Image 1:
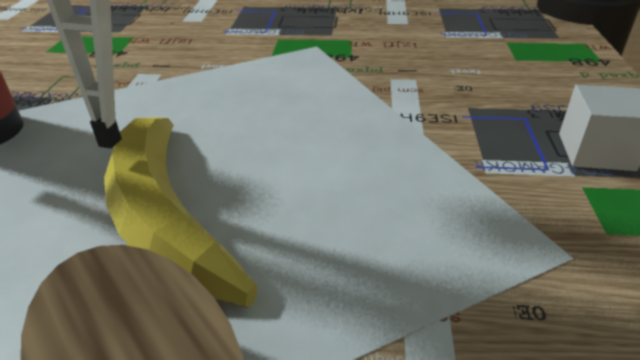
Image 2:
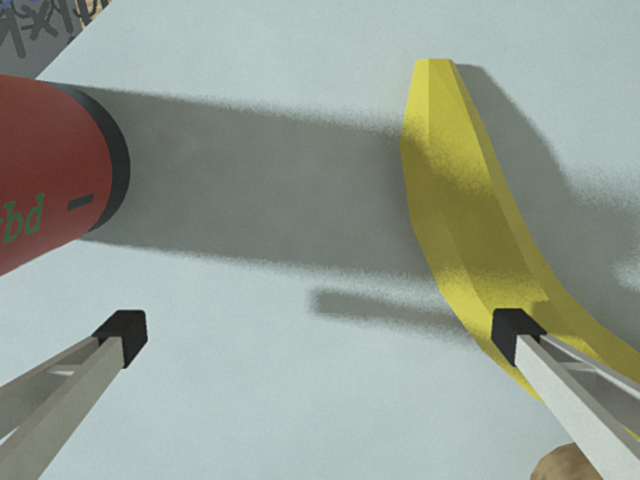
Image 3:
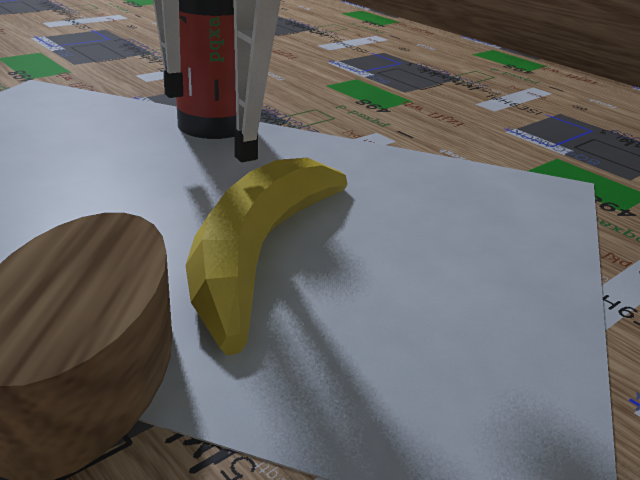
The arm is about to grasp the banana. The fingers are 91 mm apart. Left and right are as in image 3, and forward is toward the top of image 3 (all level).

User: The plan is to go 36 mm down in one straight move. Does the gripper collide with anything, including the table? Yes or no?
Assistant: Yes
